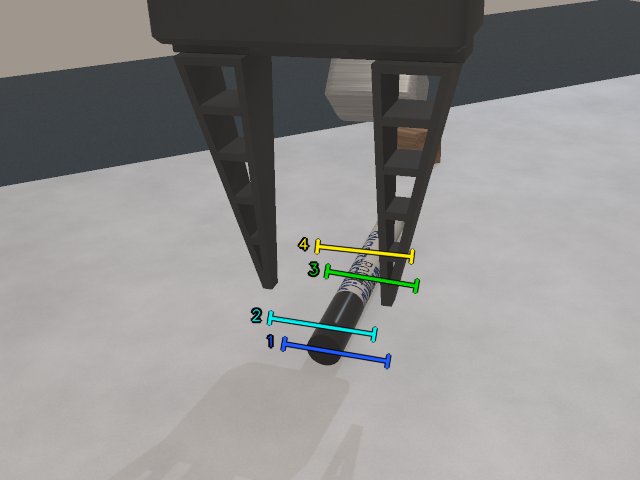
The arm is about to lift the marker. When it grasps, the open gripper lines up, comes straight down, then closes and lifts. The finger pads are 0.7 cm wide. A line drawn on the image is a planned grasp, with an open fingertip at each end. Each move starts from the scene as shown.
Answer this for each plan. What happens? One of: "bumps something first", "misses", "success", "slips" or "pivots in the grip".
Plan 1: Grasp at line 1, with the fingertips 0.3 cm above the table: success
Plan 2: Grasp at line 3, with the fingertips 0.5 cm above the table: success
